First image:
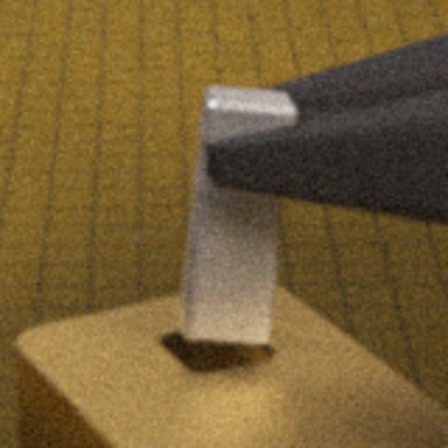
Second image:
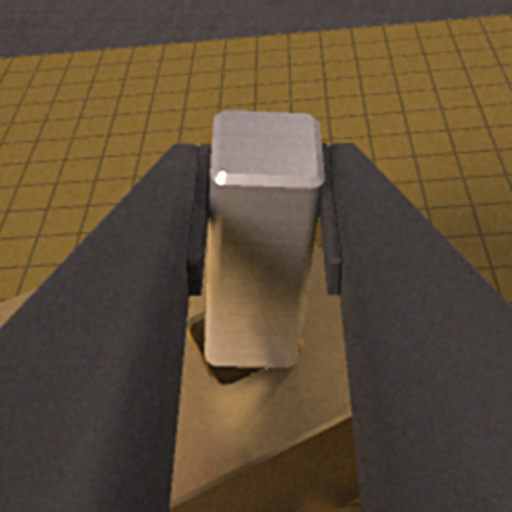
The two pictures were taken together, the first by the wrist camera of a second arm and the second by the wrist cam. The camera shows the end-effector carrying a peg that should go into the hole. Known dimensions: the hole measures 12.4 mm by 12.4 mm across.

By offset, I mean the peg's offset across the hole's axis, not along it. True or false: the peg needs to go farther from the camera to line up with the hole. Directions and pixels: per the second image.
True
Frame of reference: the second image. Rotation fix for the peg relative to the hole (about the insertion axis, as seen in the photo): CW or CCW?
CCW
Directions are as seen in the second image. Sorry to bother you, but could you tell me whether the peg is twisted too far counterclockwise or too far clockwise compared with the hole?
Clockwise
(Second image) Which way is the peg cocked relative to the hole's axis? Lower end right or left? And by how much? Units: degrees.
8° left
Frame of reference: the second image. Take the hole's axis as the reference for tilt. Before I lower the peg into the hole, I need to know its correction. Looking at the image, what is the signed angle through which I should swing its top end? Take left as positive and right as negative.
8°
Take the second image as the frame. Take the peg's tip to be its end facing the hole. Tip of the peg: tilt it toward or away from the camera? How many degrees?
Toward, 7°
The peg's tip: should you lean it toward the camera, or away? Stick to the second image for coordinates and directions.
toward
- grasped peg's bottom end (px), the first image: (221, 333)
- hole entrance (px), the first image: (215, 346)
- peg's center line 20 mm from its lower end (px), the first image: (238, 195)
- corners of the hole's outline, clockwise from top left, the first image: (156, 337), (232, 320), (276, 355), (197, 374)
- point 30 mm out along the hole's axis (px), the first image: (218, 148)
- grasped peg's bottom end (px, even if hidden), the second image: (251, 331)
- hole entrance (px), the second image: (243, 334)
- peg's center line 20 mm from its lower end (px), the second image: (260, 229)
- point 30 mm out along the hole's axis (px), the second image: (213, 158)
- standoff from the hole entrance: 1.5 mm
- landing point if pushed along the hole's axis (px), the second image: (252, 338)
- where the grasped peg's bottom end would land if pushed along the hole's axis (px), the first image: (221, 342)
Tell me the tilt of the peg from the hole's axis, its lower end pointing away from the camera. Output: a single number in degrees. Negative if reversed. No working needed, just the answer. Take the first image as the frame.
-10
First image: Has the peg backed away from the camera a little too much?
Yes
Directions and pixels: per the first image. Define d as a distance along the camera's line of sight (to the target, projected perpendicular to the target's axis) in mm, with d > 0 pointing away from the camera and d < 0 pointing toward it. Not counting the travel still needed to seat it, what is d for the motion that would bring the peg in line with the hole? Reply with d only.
-1.3
